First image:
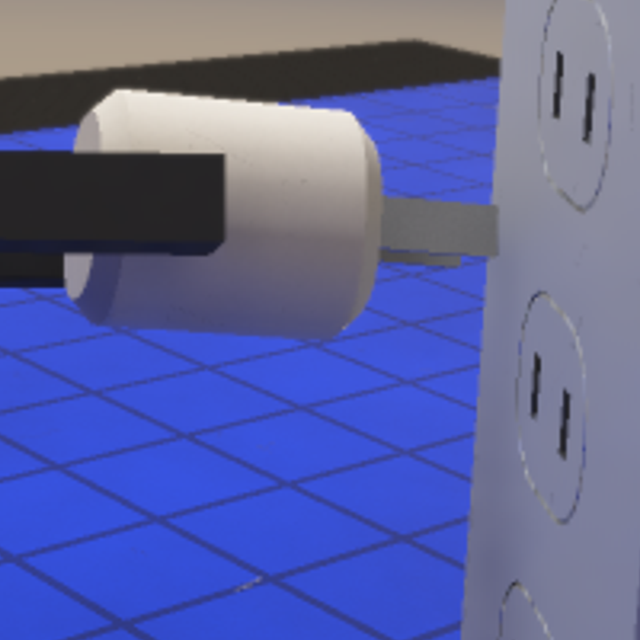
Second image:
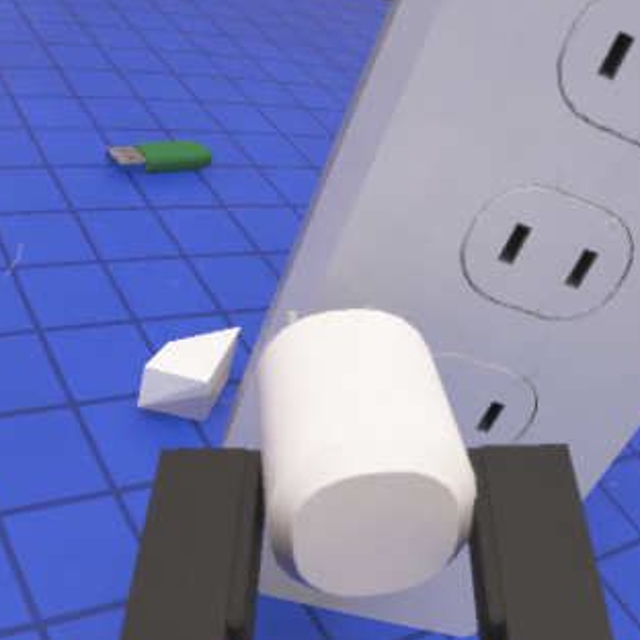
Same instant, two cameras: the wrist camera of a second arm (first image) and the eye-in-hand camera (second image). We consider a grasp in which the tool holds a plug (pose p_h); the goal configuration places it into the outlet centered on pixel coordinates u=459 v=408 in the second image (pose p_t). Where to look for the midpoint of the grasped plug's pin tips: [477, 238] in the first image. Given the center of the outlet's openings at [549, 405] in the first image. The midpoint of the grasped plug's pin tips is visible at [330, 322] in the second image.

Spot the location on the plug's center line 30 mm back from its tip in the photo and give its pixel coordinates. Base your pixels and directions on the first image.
[244, 218]
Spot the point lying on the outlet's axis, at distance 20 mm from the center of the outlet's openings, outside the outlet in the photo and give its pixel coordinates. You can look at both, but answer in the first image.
[373, 404]
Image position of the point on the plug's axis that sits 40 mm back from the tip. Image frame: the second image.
[365, 483]
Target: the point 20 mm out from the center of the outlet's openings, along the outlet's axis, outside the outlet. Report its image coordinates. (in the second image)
[470, 485]
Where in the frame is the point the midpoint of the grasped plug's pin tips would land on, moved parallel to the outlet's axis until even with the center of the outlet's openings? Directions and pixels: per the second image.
[330, 314]
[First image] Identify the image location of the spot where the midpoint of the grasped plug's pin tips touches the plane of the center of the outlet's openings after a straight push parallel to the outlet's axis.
[495, 238]
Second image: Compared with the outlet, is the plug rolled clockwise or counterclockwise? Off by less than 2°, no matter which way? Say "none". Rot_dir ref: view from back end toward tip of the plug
counterclockwise
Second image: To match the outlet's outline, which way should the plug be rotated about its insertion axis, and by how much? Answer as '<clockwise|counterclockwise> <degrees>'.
clockwise 22
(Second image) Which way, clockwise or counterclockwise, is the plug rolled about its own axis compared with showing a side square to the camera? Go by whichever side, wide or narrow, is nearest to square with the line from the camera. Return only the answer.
clockwise
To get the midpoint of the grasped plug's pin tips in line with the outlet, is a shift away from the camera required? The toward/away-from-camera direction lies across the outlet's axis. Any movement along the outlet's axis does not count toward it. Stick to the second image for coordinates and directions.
yes
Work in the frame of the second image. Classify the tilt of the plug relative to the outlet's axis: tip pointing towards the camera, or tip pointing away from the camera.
away
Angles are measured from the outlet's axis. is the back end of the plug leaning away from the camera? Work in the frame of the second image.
no
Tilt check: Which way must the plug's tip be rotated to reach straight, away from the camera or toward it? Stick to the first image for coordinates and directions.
The tip must be rotated 7° toward the camera.
